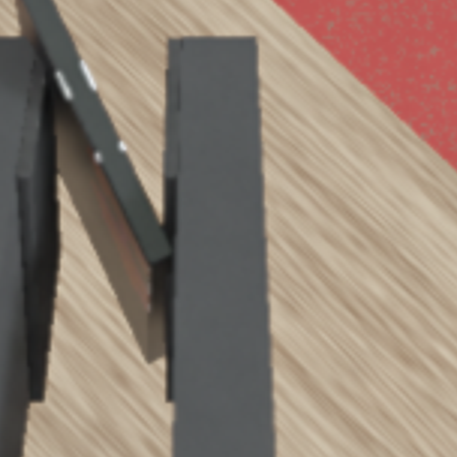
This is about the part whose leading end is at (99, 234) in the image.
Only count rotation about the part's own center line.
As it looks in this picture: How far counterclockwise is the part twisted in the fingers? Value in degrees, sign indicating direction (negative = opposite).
26

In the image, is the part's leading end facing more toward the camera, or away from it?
away

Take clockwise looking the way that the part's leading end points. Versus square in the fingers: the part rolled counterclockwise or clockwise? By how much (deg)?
counterclockwise, 26°

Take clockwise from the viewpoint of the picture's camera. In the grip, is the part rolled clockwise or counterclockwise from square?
counterclockwise

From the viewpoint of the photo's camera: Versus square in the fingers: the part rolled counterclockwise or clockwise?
counterclockwise
